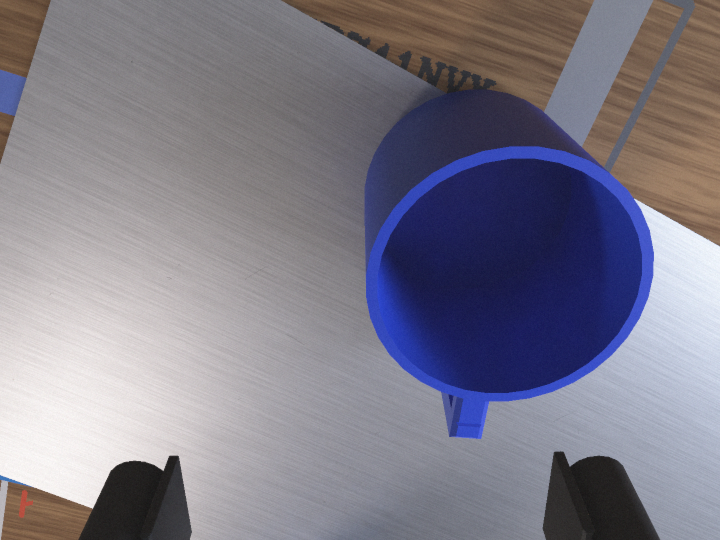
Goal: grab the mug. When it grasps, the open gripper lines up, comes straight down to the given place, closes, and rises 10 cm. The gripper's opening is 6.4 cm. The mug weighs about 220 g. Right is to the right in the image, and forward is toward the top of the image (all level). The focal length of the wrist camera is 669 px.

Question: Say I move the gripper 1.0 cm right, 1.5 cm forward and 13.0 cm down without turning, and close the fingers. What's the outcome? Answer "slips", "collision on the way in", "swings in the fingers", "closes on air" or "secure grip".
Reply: secure grip

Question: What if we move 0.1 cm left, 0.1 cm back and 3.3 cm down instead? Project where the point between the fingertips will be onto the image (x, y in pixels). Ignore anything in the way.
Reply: (358, 384)

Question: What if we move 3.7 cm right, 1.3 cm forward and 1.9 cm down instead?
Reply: (556, 369)

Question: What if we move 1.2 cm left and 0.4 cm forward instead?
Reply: (296, 476)

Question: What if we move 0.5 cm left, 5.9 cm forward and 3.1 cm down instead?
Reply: (340, 119)
